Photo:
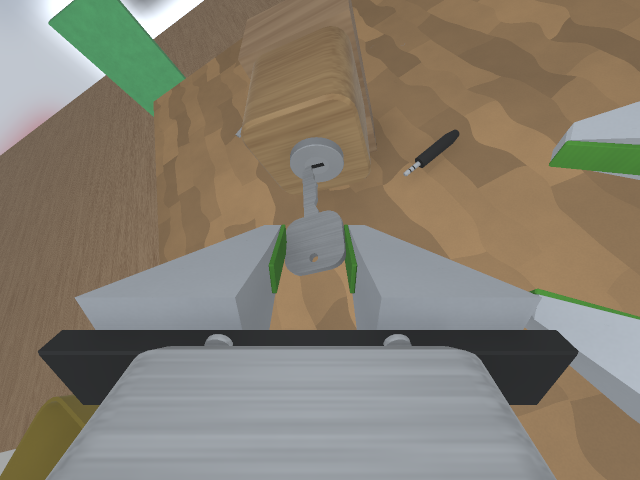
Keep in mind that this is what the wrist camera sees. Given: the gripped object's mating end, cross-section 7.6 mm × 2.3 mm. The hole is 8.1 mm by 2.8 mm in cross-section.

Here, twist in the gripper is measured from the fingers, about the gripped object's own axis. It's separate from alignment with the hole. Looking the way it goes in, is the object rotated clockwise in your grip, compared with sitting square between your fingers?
No
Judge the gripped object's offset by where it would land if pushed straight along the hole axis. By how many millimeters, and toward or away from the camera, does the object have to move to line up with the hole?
4.8 mm away from the camera.
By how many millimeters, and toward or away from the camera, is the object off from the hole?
4.8 mm toward the camera.
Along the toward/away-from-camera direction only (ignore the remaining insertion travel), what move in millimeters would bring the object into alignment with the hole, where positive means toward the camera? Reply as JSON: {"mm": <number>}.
{"mm": -4.8}
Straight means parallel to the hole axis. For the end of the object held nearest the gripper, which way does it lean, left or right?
right
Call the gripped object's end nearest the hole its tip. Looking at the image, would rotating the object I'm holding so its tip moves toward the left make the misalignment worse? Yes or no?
Yes
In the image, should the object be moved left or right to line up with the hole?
Right
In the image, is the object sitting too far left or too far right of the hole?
Left
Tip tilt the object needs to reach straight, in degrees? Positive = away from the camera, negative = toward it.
-6.2°
